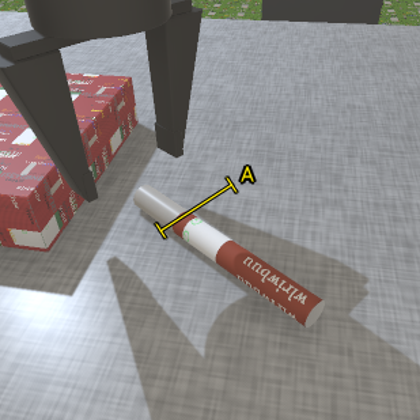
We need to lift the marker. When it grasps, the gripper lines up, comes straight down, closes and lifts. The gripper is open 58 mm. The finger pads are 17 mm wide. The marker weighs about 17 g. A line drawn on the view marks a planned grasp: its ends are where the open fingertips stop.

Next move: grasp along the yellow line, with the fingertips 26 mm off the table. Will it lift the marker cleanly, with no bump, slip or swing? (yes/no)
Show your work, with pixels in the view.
Open fingertips: [160, 230] and [231, 184]
Way in: clear.
Between the pads: nothing. They close 10 mm short of it.
Answer: no
